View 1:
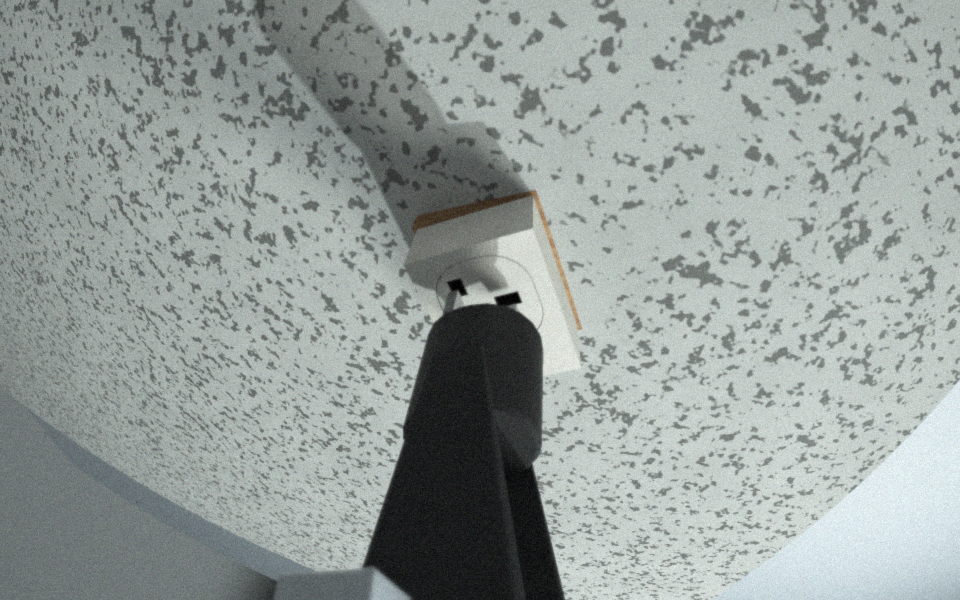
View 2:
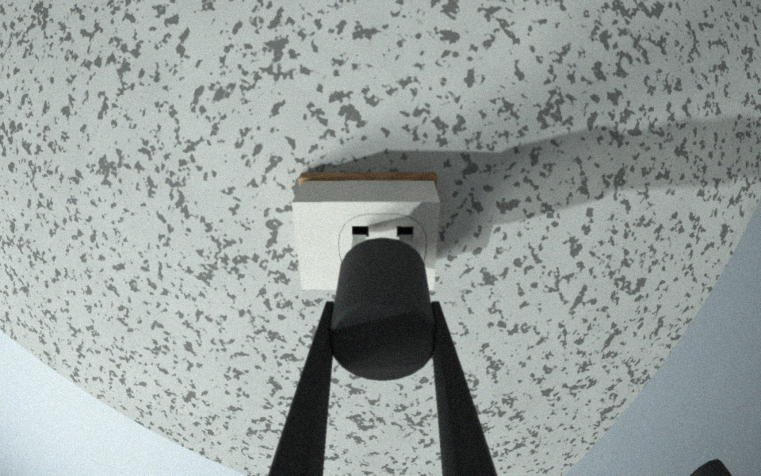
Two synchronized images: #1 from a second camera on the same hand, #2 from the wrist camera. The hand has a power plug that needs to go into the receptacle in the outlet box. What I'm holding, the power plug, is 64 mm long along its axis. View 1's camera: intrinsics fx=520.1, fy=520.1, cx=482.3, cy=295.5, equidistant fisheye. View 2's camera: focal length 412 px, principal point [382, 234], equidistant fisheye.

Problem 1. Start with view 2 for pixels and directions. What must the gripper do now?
It's lined up and straight, so push it straight in.
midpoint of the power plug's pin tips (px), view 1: [489, 313]
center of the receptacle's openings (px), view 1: [490, 304]
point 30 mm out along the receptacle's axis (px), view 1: [483, 355]
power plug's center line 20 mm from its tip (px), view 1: [484, 348]
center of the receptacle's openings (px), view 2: [382, 248]
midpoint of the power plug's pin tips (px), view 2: [382, 255]
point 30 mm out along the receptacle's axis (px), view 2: [382, 282]
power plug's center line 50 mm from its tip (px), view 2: [382, 320]
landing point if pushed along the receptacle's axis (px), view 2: [382, 248]
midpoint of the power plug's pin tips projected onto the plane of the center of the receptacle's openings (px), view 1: [490, 304]
